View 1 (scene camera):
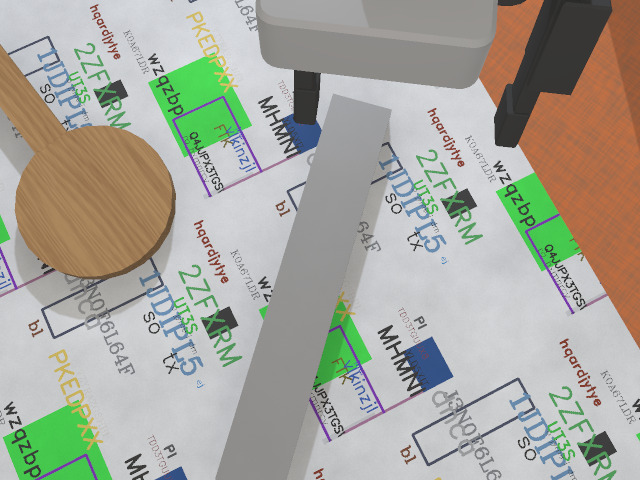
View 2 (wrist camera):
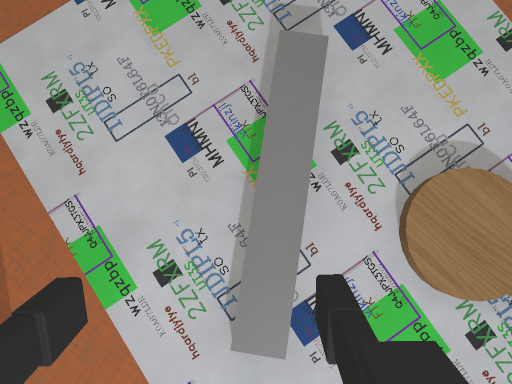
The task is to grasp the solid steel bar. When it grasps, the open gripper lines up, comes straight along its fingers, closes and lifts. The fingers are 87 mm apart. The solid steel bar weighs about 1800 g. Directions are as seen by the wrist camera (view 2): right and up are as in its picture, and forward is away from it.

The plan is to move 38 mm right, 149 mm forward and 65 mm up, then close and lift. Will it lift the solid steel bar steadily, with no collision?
No.

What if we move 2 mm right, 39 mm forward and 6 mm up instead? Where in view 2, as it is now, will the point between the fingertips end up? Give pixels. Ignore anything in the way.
(216, 261)

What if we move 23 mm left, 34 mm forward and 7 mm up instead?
(164, 260)
